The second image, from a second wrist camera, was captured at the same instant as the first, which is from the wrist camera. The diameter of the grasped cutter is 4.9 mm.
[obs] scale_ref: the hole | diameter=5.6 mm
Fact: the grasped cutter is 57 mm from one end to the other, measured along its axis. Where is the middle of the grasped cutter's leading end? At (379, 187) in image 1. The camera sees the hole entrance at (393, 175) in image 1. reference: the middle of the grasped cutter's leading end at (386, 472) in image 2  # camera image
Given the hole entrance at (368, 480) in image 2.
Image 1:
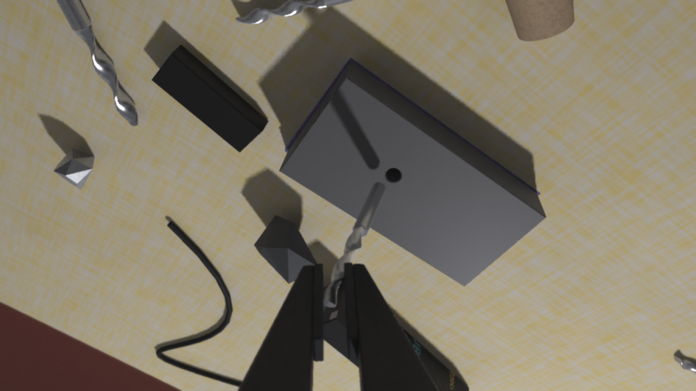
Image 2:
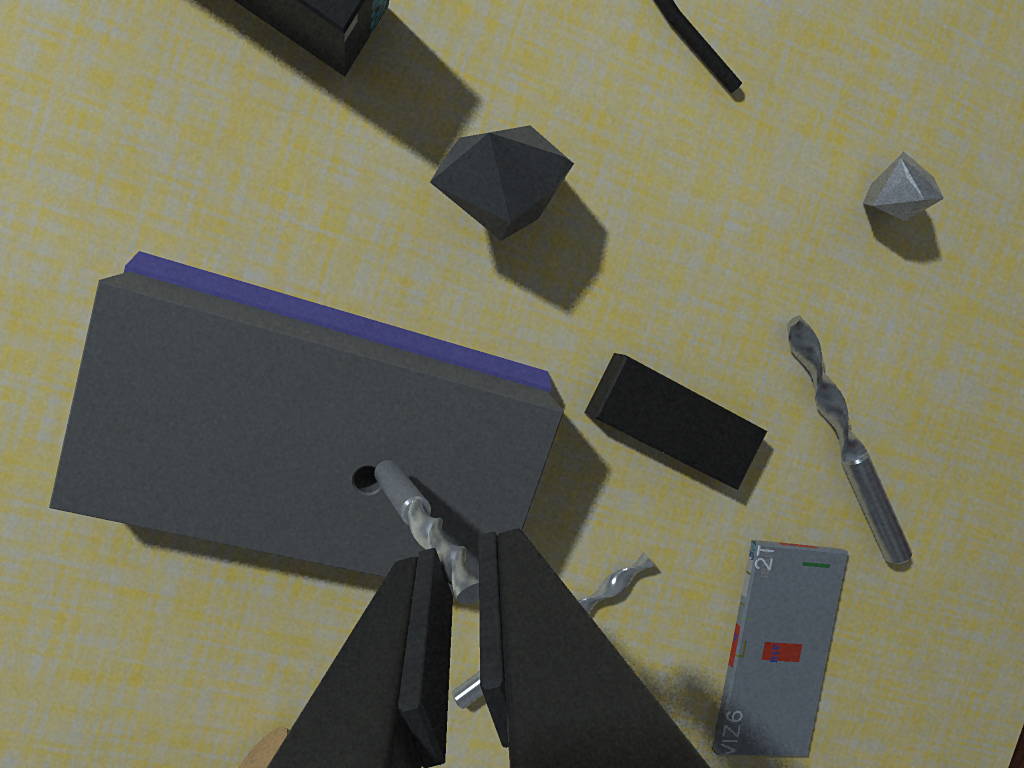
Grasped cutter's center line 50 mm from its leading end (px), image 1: (335, 285)
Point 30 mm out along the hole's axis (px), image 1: (390, 223)
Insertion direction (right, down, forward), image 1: [0.10, -0.54, 0.83]
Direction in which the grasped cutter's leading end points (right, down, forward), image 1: [0.29, -0.56, 0.77]
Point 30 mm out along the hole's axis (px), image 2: (365, 550)
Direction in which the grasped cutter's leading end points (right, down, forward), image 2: [-0.35, -0.13, 0.93]
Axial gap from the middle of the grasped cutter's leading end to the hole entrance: 0.0050 m
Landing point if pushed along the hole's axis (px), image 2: (386, 462)
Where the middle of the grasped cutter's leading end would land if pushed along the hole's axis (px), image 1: (380, 180)

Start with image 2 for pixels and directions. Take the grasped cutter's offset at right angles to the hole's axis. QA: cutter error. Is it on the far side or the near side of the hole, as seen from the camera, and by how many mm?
Near side, 3.6 mm

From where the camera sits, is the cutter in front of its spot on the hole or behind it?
in front

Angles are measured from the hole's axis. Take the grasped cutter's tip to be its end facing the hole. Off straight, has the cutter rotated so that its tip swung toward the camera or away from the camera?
Away from the camera

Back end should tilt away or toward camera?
away
